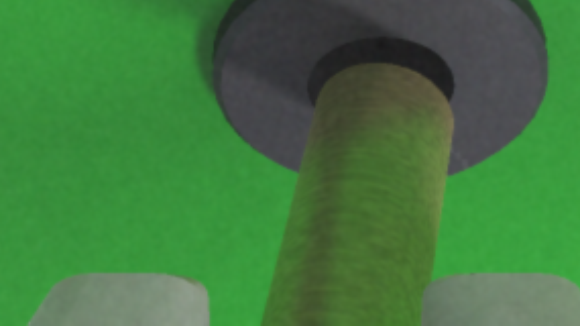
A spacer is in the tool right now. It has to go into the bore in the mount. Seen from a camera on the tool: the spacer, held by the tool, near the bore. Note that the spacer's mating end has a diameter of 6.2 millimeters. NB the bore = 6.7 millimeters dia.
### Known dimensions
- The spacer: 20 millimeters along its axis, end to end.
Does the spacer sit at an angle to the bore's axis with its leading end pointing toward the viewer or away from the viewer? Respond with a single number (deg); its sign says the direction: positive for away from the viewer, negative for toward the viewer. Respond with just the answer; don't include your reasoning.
9

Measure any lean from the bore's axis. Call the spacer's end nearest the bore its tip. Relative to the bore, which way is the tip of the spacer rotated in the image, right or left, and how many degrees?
Right, 9 degrees

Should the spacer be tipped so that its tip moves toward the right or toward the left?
Its tip should move toward the left.
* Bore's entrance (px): (380, 87)
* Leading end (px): (384, 117)
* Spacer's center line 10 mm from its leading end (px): (350, 289)
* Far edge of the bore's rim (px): (382, 134)
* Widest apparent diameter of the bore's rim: 147 px
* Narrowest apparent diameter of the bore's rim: 97 px
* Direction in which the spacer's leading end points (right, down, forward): [0.17, -0.48, 0.86]
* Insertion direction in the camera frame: [0.00, -0.61, 0.79]
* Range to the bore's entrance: 7.8 cm
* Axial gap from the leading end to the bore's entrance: 2 mm
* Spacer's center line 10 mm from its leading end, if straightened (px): (392, 317)
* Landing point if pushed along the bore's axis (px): (383, 87)
